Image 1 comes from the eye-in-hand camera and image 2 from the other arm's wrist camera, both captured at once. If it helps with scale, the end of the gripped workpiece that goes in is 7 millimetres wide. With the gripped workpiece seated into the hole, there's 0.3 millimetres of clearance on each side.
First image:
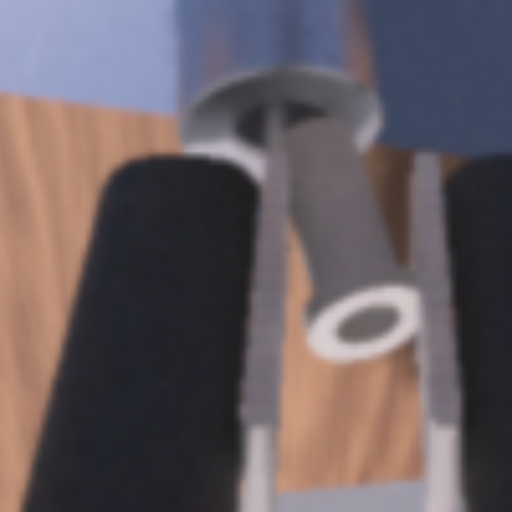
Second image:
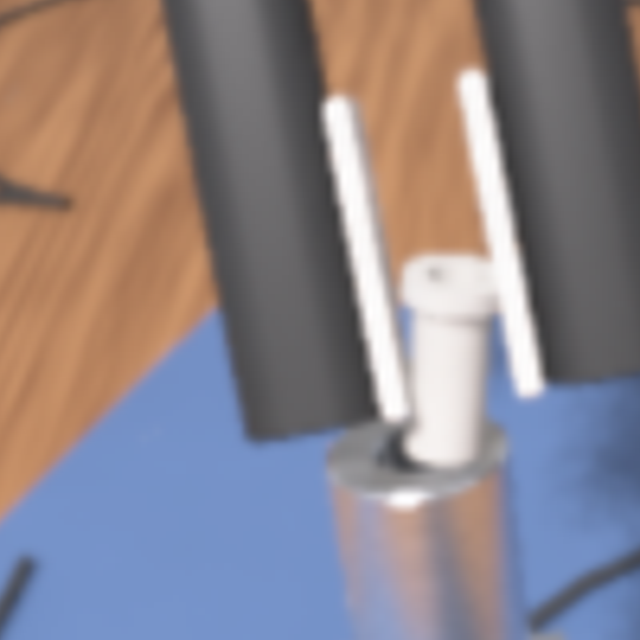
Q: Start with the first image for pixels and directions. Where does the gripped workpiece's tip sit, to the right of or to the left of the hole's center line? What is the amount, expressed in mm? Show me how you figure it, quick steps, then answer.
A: Tip at (313,144), hole at (280,130)
Gap along the axis ≈ 0.7 mm
Pushed straight in, it lands at (313,137)
Its miss has a component of 31.5 px to the right
Scale that way ≈ 11.99 px/mm
Offset = 31.5 / 11.99 = 2.6 mm
Answer: right, 2.6 mm
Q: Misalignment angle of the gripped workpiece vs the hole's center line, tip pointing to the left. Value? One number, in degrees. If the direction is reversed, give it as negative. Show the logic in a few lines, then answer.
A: Tip at (313,144)
10 mm back along its center line: (344,246)
If it were straight, that would be at (324,253)
The difference has a component of 20.8 px to the right
At about 12.72 px/mm, that's 20.8 / 12.72 = 1.6 mm
Its tail end leans asin(1.6 / 10) = 9° that way, so its tip points to the left
Answer: 9
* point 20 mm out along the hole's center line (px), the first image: (299,362)
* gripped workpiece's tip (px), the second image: (444,446)
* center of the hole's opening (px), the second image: (416,448)
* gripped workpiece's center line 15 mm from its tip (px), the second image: (454,294)
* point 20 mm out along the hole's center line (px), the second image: (391,251)
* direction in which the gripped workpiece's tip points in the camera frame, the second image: [-0.09, 0.90, 0.42]
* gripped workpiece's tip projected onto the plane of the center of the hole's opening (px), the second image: (445,453)
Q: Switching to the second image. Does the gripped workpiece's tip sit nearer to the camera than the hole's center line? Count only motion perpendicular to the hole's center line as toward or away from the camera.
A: yes
